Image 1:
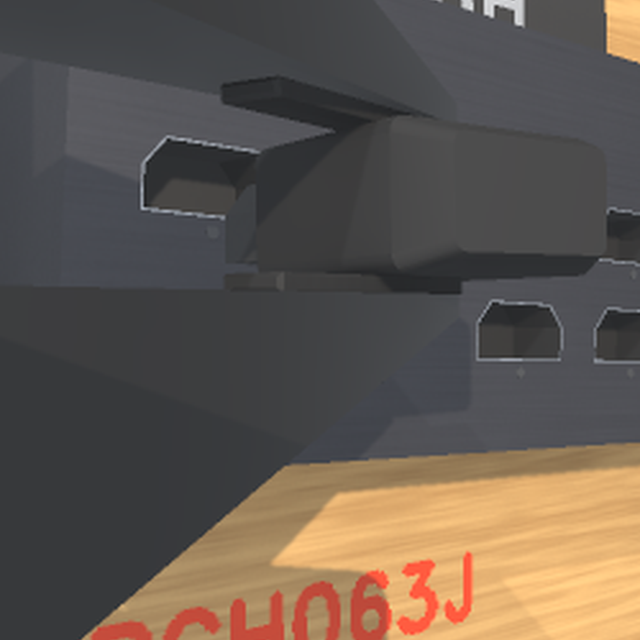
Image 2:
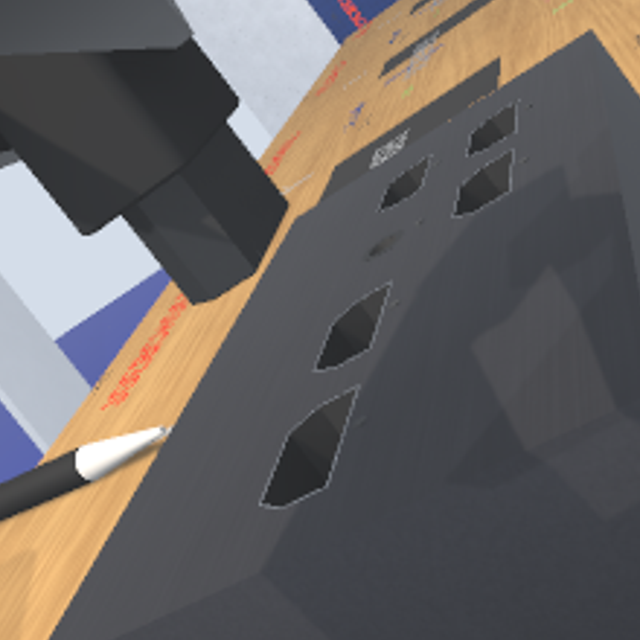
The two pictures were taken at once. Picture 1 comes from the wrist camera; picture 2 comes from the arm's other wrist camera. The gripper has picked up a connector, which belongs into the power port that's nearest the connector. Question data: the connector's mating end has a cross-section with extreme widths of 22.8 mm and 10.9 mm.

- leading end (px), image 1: (298, 227)
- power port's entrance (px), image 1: (213, 180)
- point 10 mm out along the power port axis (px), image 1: (244, 174)
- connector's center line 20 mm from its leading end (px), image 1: (378, 217)
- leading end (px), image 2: (241, 258)
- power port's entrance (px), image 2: (308, 450)
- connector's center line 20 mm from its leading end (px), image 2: (143, 132)
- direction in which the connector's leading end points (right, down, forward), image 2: [0.61, 0.79, 0.09]
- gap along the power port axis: 26.4 mm
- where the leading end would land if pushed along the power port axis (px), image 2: (366, 420)
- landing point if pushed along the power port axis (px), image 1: (212, 238)
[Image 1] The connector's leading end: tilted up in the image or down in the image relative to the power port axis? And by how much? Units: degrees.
0°
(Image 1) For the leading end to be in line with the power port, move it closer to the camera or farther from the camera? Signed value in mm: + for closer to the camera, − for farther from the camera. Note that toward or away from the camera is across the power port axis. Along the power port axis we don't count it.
-2.4
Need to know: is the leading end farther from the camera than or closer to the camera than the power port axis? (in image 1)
closer
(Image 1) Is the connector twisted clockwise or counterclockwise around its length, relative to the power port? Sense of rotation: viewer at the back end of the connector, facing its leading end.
counterclockwise
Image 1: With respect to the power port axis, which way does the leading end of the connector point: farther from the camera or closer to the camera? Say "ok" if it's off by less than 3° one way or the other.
ok
